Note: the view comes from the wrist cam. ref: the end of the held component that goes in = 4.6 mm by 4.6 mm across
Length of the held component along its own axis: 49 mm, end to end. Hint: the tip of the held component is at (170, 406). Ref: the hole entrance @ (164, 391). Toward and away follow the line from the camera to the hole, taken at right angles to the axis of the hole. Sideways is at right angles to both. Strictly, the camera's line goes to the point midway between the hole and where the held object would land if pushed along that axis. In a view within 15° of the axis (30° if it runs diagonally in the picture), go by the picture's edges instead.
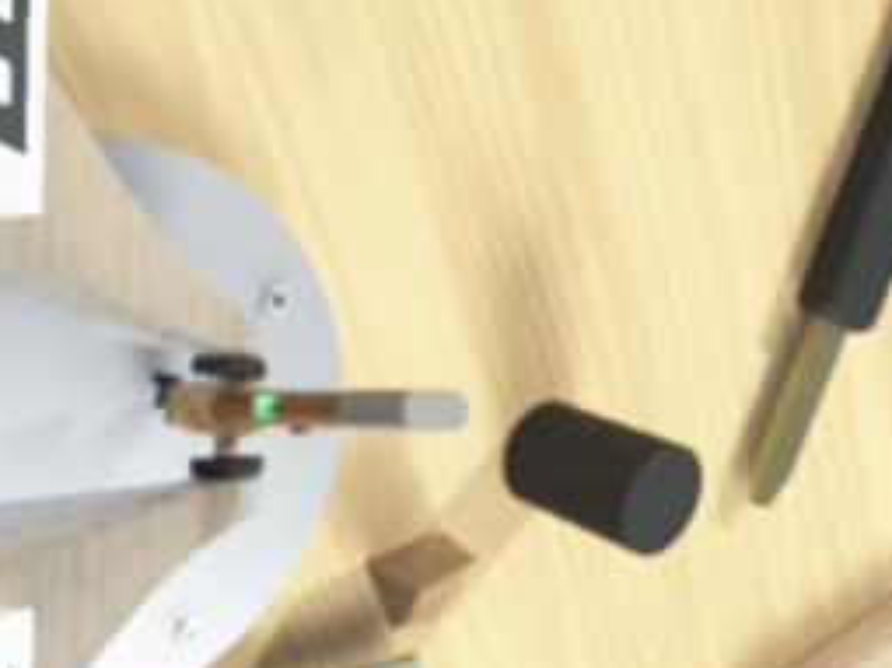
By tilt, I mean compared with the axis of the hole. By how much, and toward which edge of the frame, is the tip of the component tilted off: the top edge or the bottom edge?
15° toward the bottom edge
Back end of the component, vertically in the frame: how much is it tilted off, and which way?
15°, up
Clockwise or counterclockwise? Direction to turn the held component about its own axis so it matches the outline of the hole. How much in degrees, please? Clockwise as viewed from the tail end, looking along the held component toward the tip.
Can't tell exactly from this view: somewhere between 19° clockwise and 10° counterclockwise. I'd look again from closer, or from another side.
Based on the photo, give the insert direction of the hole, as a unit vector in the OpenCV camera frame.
[-0.54, -0.29, 0.79]
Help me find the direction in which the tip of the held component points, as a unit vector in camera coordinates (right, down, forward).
[-0.58, -0.03, 0.81]
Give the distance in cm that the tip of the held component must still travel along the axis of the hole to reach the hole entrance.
0.2 cm
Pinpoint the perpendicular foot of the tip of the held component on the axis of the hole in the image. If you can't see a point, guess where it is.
(173, 396)
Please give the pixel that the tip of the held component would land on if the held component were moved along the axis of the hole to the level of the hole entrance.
(162, 402)
